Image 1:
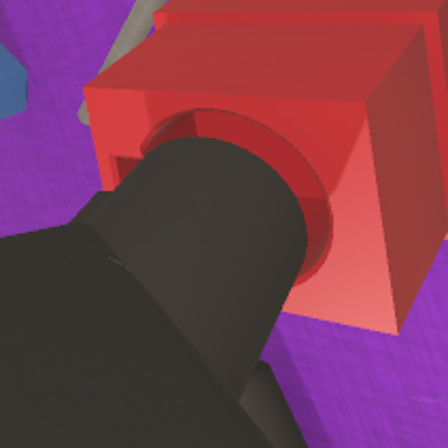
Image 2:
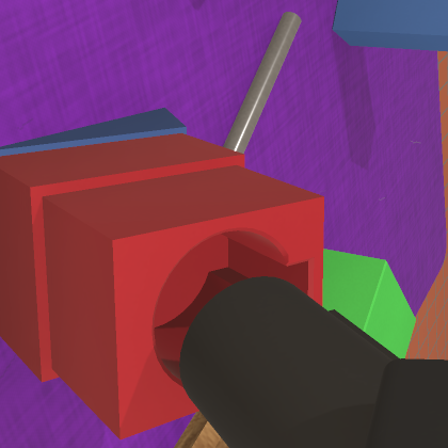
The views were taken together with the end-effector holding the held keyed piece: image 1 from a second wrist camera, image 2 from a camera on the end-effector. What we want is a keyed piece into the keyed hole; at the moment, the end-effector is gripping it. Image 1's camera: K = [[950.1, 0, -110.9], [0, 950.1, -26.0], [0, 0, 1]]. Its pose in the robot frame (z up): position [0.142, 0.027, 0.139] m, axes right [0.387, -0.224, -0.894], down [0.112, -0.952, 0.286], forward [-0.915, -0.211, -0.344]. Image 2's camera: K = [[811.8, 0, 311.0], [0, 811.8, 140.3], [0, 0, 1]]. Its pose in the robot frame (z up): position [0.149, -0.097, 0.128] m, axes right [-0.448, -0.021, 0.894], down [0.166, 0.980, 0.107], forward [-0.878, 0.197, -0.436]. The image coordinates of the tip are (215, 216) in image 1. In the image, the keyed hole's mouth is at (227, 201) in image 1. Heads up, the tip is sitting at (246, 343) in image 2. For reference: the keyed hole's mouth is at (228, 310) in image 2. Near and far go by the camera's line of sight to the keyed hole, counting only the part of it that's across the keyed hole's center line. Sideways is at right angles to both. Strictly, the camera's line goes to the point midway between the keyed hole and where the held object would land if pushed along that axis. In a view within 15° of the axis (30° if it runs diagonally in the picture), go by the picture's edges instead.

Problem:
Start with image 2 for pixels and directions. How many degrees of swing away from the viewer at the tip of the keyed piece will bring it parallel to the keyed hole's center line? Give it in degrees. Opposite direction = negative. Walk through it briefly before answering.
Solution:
Tip at (246, 343)
20 mm back along its center line: (312, 408)
If it were straight, that would be at (326, 396)
The difference has a component of 5.5 px toward the viewer
At about 4.92 px/mm, that's 5.5 / 4.92 = 1.1 mm
Its tail end leans asin(1.1 / 20) = 3° that way, so its tip points away from the viewer
Final answer: -3
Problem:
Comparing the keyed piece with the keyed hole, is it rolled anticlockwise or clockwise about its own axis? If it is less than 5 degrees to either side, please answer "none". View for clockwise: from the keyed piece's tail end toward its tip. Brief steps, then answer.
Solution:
Across its tip, its midline runs from (171, 362) to (313, 327)
Matched to the keyed hole, that would run from (171, 362) to (313, 327)
So it's rolled about 0°
Final answer: none
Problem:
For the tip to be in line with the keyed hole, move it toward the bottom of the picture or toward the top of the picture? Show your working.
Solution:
Tip at (246, 343), keyed hole at (228, 310)
Gap along the axis ≈ 8.1 mm
Pushed straight in, it lands at (219, 325)
Its miss has a component of 18.5 px toward the bottom of the picture
Scale that way ≈ 6.2 px/mm
Offset = 18.5 / 6.2 = 3.0 mm
Final answer: Up
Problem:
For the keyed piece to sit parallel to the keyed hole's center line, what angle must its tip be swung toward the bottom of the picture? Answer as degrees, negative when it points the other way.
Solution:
+7
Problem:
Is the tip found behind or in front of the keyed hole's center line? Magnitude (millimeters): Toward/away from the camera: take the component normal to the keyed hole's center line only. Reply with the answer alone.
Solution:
0.0 mm
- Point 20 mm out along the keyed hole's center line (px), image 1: (164, 275)
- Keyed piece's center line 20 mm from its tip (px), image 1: (163, 292)
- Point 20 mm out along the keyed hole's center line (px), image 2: (302, 355)
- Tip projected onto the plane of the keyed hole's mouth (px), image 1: (238, 188)
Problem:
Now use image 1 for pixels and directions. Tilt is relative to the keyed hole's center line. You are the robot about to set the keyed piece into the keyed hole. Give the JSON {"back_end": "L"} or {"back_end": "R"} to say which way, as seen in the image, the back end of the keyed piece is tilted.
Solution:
{"back_end": "R"}
